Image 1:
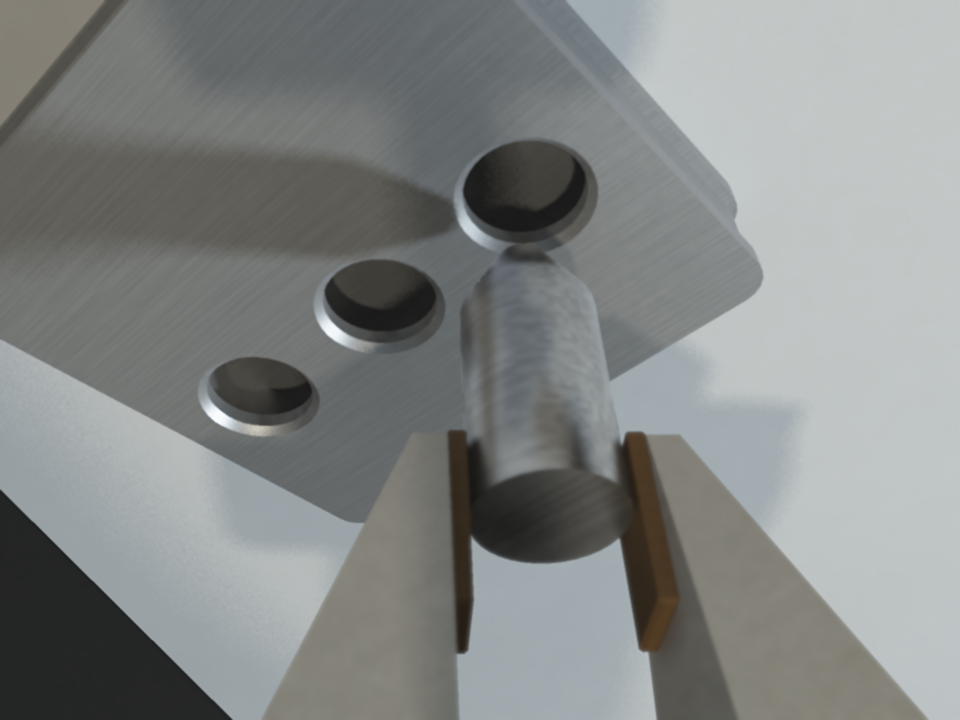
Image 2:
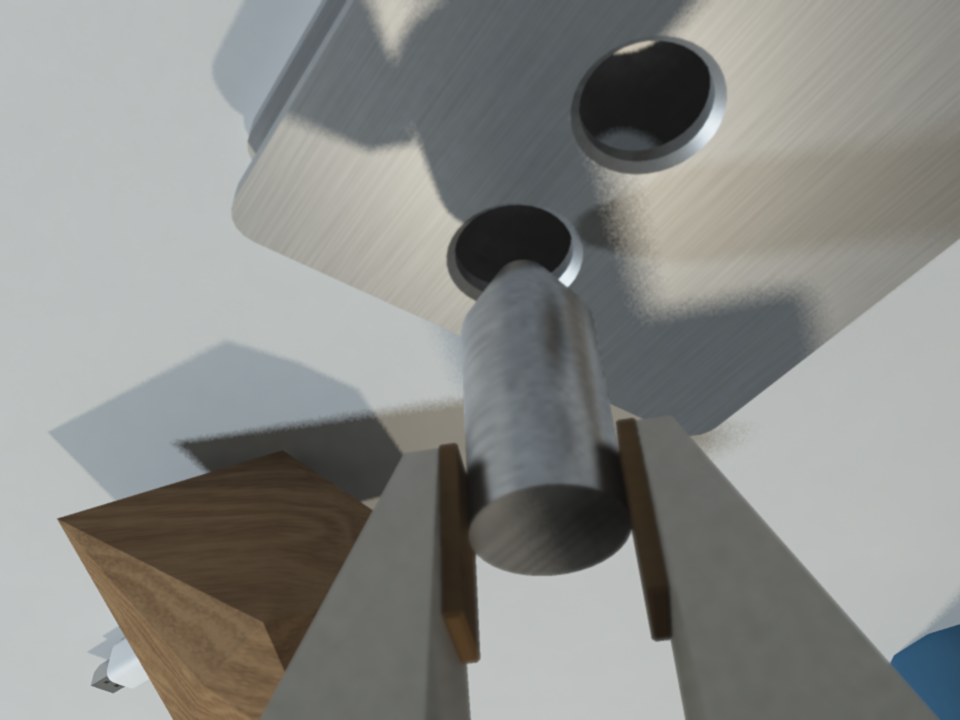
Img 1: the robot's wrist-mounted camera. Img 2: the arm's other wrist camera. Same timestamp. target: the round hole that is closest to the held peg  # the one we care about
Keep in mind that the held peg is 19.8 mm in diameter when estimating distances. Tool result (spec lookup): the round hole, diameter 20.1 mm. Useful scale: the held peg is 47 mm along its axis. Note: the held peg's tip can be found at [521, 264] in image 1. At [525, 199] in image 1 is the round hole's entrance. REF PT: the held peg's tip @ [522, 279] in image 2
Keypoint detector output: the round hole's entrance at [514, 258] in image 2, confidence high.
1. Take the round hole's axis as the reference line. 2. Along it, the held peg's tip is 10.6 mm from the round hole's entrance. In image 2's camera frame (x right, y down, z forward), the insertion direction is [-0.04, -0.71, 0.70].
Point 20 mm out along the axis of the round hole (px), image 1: [536, 283]
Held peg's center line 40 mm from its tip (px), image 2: [545, 487]
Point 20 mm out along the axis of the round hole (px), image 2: [523, 342]
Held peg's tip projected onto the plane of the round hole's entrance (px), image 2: [517, 237]
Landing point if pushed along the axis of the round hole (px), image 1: [516, 221]
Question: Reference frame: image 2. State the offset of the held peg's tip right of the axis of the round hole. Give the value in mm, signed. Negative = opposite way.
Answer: +0.8
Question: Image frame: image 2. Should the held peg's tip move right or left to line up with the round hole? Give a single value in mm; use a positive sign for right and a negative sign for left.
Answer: -0.8
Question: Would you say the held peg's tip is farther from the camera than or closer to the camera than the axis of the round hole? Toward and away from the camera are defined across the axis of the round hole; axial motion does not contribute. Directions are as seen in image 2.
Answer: Closer
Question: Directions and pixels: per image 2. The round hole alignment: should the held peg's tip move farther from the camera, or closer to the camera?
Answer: Farther
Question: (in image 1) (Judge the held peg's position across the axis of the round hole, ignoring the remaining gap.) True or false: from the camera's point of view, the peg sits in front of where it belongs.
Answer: False
